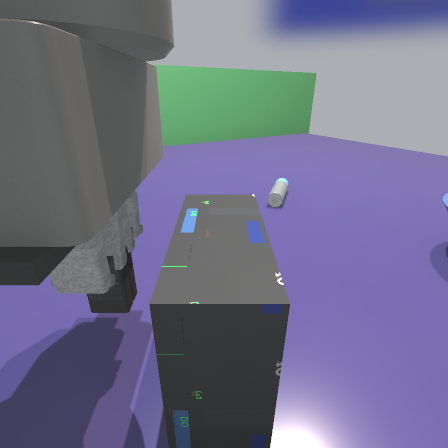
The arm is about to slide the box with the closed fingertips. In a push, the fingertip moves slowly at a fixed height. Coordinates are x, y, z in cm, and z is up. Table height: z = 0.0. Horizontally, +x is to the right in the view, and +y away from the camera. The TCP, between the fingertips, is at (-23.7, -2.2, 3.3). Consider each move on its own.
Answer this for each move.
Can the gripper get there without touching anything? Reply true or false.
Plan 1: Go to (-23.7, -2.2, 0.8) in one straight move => true
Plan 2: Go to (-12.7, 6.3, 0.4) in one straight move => false
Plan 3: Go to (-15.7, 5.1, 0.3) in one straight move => false
